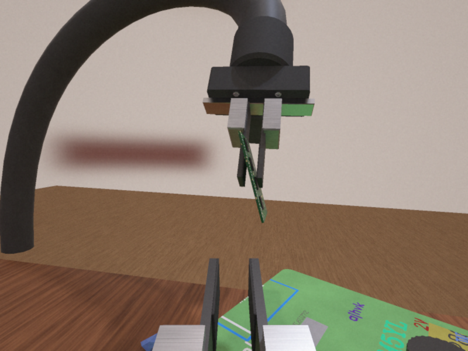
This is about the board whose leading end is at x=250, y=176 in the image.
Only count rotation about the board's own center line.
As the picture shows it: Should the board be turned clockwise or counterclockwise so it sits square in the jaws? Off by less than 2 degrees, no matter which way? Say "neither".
Clockwise
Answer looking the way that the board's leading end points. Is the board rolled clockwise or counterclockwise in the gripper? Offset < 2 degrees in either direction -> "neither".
Clockwise
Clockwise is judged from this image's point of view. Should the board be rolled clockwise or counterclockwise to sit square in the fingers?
Clockwise
